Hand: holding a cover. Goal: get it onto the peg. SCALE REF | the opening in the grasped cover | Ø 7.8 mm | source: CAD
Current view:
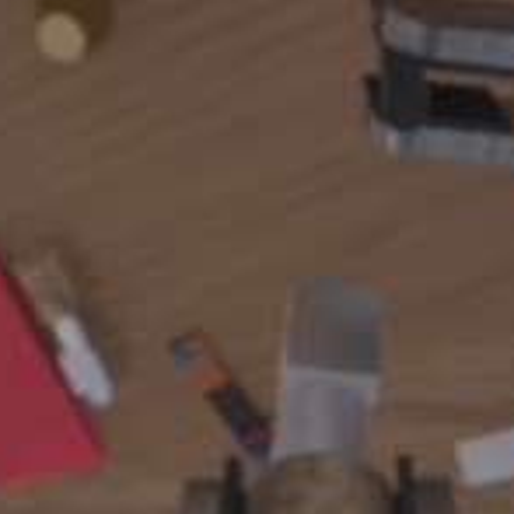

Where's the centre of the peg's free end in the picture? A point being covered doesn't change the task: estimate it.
[406, 113]

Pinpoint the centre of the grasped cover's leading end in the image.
[327, 304]

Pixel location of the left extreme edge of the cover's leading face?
[289, 305]

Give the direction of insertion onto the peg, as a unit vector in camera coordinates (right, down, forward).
[0.01, -0.67, 0.75]

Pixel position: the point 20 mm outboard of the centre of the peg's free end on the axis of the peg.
[412, 172]

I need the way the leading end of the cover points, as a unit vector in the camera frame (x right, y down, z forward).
[0.01, -0.67, 0.75]

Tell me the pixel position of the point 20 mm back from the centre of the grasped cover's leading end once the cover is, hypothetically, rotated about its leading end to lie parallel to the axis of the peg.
[325, 374]

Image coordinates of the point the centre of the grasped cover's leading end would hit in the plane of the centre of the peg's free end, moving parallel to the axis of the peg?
[327, 297]

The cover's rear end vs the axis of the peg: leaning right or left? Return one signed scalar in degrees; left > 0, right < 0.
0

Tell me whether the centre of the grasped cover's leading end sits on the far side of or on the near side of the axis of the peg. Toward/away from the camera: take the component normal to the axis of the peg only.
far side
